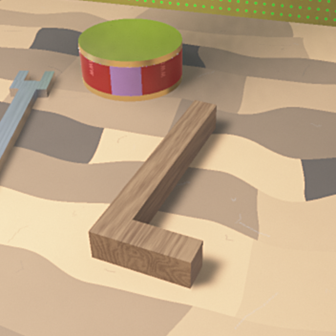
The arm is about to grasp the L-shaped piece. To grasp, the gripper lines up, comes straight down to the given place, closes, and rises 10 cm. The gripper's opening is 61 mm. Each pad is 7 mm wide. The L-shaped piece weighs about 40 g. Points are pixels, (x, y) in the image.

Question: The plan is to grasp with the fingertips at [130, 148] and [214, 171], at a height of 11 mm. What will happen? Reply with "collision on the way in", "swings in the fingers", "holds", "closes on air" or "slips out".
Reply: holds
